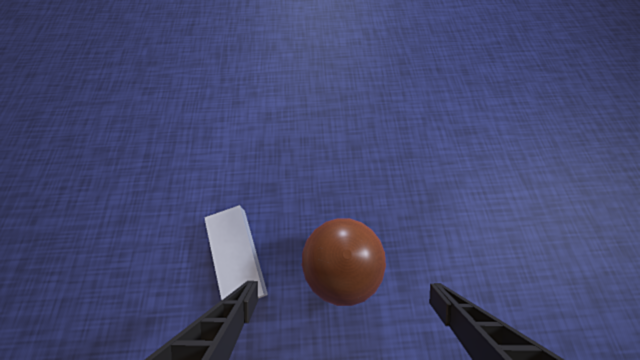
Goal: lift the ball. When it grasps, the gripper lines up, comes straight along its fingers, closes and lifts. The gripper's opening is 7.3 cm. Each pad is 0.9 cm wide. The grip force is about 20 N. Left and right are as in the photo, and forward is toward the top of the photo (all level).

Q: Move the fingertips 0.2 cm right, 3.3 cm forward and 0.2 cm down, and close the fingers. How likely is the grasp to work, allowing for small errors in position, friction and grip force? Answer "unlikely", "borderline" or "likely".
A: unlikely

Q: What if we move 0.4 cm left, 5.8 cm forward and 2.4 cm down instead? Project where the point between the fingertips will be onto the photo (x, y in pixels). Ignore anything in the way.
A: (330, 187)

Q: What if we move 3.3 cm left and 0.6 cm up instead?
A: (263, 291)

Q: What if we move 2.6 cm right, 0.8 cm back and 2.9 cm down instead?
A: (388, 307)
